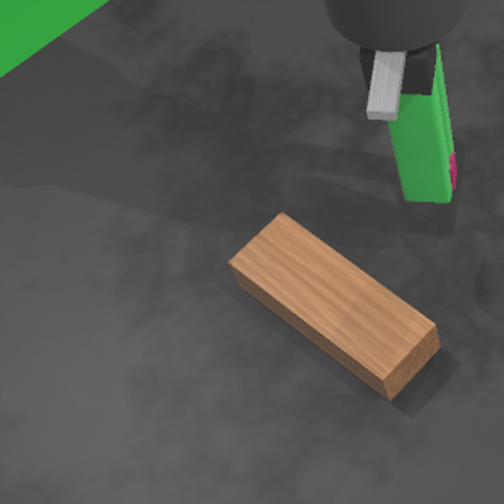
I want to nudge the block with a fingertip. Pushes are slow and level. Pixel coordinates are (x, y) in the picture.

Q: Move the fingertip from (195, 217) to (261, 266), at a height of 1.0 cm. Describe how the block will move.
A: It slides along with almost no turn.
